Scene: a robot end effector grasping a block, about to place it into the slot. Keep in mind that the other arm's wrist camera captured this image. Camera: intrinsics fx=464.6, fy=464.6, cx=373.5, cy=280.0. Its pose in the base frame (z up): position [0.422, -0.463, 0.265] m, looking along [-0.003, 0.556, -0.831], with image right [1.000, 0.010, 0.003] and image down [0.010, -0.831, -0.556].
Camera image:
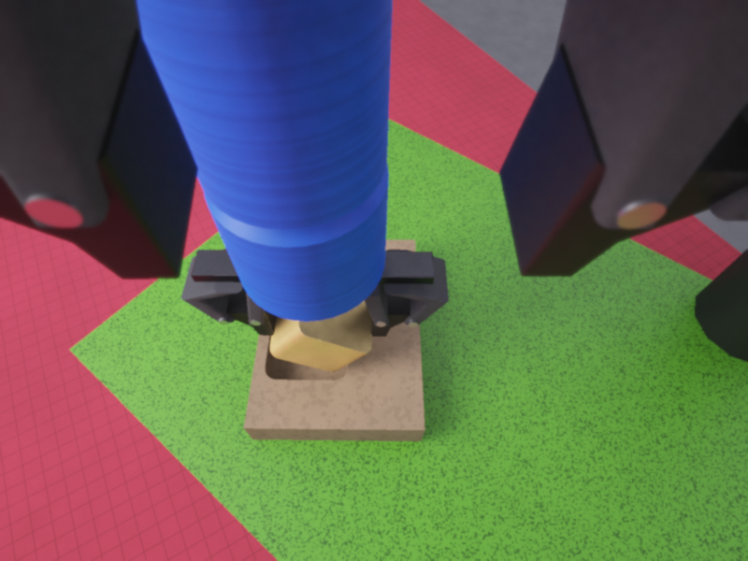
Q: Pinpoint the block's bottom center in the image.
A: (308, 329)
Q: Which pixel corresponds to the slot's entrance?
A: (308, 341)
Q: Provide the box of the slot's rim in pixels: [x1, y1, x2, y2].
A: [263, 306, 350, 380]
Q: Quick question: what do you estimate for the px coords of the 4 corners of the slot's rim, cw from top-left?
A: (273, 306), (350, 307), (347, 380), (263, 379)
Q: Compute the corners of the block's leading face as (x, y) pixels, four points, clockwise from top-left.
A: (278, 286), (342, 307), (338, 373), (268, 356)
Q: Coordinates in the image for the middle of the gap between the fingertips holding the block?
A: (324, 318)
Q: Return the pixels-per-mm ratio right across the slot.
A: 1.8
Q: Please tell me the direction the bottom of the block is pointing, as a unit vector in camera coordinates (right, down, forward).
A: [-0.56, 0.43, 0.71]
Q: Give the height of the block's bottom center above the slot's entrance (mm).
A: 12
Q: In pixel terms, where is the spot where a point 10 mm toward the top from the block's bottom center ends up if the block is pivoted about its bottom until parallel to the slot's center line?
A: (306, 321)
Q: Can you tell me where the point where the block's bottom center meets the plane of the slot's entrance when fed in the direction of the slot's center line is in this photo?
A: (311, 339)
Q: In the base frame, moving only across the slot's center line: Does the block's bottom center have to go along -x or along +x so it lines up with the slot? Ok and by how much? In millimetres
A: 1 mm -x
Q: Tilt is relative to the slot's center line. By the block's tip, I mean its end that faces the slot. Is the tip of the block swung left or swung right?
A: It's swung left.
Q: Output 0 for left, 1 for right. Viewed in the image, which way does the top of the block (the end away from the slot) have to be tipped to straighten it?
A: 0
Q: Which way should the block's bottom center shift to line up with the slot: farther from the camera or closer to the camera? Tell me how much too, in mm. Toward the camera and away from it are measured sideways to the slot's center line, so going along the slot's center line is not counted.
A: 1 mm closer
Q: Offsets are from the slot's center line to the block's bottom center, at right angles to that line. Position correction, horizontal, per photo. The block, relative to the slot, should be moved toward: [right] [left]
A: Left
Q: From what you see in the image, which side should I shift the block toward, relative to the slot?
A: The left
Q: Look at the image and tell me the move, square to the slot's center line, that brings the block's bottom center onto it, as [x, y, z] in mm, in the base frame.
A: [-1.2, -1.3, 0.0]
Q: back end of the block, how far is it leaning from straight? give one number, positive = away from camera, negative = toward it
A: -13°
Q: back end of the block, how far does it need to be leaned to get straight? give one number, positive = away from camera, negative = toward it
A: +13°
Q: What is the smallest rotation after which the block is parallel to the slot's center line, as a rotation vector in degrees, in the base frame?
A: [-2, -34, 0]
